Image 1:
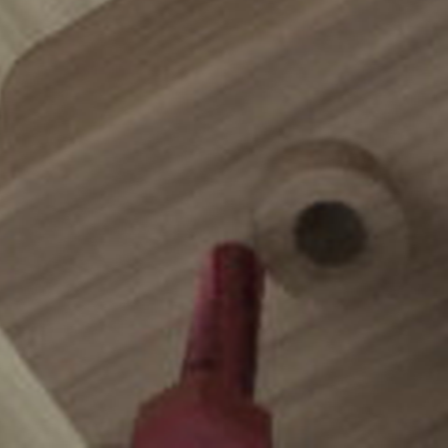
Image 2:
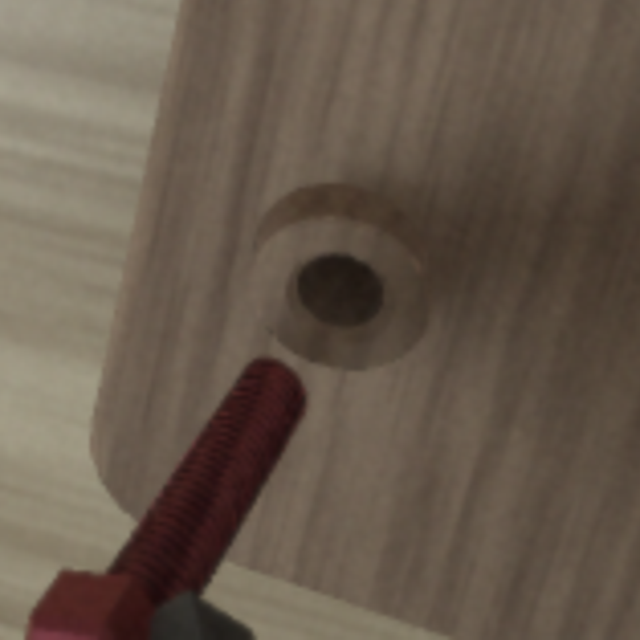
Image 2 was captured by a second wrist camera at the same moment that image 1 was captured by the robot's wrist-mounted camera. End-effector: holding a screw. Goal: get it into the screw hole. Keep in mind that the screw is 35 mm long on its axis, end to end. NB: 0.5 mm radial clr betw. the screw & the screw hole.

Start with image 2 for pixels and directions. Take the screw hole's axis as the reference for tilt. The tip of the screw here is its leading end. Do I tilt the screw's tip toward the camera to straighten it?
Yes.
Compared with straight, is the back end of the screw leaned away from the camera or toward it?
Toward the camera
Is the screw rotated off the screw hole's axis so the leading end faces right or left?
Right
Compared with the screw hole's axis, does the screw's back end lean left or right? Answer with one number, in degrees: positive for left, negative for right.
17
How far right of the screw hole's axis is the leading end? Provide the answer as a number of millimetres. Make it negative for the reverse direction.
-5.1
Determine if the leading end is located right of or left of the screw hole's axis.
Left
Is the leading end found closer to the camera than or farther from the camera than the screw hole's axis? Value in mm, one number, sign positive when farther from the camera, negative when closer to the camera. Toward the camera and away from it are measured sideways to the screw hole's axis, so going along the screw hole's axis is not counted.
8.1
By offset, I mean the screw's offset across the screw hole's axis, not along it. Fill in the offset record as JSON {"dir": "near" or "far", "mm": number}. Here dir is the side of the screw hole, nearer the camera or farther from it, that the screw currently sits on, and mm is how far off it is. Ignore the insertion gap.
{"dir": "far", "mm": 8.1}
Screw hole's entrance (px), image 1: (331, 241)
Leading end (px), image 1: (234, 272)
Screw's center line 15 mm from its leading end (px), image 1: (222, 347)
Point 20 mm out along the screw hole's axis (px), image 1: (365, 419)
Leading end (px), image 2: (275, 389)
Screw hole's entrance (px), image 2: (340, 297)
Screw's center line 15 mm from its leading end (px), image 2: (206, 499)
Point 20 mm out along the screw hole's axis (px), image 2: (341, 493)
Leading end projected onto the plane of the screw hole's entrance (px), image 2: (276, 371)
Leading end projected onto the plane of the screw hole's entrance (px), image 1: (232, 256)
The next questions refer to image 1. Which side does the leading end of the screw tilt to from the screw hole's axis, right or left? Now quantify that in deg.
4° right
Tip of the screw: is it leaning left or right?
Right.
